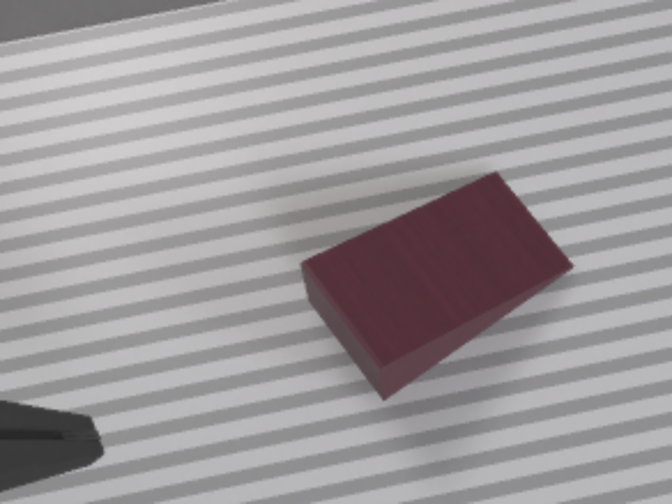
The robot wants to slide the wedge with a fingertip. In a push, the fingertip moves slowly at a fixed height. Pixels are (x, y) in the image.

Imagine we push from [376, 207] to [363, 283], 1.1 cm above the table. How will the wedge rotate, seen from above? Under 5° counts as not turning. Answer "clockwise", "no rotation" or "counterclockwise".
counterclockwise
